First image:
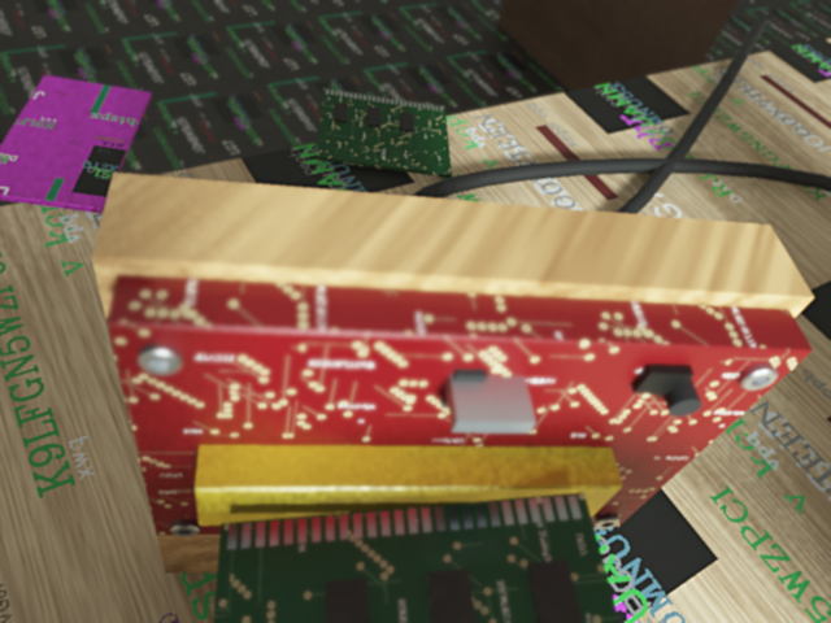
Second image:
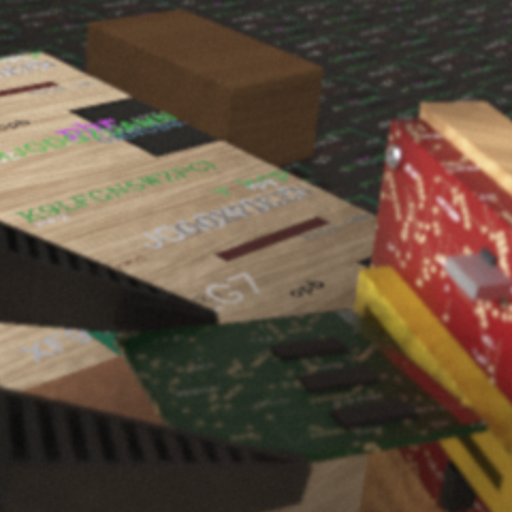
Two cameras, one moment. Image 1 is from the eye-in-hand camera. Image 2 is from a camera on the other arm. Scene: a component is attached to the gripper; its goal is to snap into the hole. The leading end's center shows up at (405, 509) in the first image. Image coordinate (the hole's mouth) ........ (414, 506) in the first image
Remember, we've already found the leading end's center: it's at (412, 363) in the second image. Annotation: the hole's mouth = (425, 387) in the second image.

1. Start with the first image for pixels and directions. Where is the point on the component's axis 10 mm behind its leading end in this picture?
(412, 578)

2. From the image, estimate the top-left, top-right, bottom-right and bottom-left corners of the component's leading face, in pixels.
(225, 522), (579, 492), (577, 496), (228, 526)

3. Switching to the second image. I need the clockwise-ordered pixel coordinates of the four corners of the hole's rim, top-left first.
(365, 301), (503, 476), (499, 494), (363, 317)

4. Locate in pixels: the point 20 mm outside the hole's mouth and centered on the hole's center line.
(321, 404)

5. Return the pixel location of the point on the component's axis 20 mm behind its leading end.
(308, 378)

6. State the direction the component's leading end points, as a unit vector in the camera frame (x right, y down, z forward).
[0.89, -0.05, 0.46]

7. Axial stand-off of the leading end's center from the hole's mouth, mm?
2.0 mm

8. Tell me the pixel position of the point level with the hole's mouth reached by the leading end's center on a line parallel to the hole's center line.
(422, 361)

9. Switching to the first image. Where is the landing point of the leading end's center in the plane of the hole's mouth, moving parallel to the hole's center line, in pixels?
(403, 496)

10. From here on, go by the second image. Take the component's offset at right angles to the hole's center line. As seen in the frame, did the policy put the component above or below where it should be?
Above

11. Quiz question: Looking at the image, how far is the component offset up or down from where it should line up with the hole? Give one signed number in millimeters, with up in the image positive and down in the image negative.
+4.6 mm

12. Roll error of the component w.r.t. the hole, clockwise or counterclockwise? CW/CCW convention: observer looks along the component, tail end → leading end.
Counterclockwise

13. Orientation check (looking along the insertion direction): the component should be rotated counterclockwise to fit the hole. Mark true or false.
False

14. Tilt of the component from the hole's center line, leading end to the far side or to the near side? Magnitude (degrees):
0°
